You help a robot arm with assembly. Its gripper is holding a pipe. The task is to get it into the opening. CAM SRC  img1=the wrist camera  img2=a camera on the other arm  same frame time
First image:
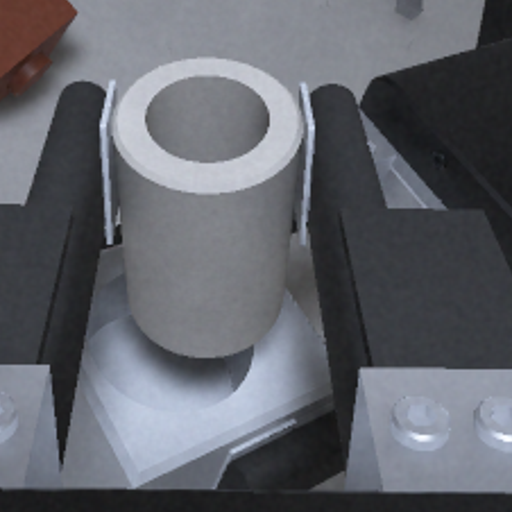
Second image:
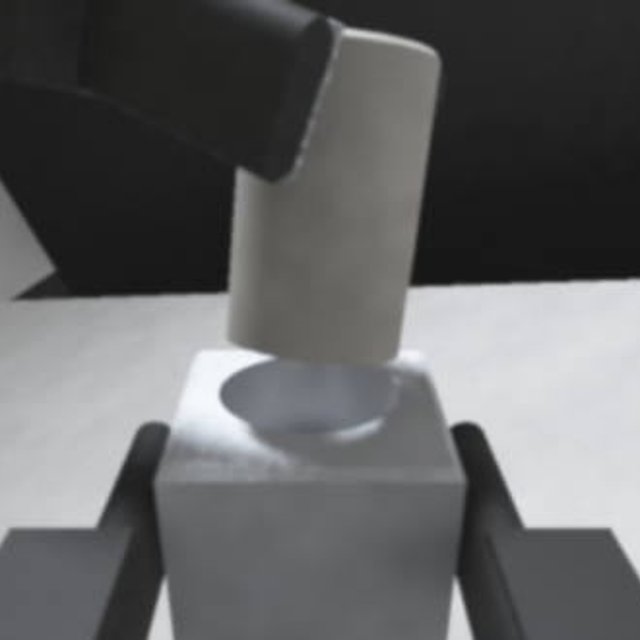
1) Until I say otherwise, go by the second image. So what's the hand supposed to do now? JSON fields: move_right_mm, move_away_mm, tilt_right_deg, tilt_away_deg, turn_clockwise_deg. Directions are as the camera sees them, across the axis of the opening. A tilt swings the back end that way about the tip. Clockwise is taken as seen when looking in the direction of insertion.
{"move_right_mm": -0.8, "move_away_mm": 5.6, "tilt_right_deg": -6, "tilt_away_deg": -11, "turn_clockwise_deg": 0}
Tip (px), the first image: [205, 289]
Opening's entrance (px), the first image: [171, 334]
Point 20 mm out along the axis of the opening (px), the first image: [192, 276]
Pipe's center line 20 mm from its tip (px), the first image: [206, 225]
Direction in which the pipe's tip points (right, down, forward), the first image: [-0.01, 0.68, 0.73]
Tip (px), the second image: [312, 344]
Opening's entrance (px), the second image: [308, 390]
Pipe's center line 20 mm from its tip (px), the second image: [324, 227]
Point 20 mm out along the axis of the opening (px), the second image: [308, 288]
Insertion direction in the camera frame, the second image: [0.00, 0.86, 0.51]
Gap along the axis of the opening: 11.7 mm
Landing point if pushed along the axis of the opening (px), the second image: [312, 403]
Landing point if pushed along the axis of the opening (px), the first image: [193, 322]
